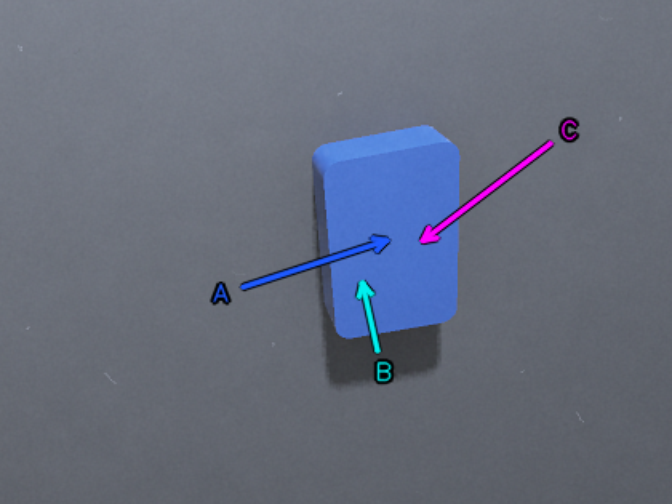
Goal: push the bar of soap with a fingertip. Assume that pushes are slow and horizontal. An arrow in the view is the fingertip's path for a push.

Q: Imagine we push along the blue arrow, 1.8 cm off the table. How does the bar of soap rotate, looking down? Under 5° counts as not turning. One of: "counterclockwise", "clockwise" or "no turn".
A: no turn

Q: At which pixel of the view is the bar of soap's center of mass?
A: (385, 235)

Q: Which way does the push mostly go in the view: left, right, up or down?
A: right
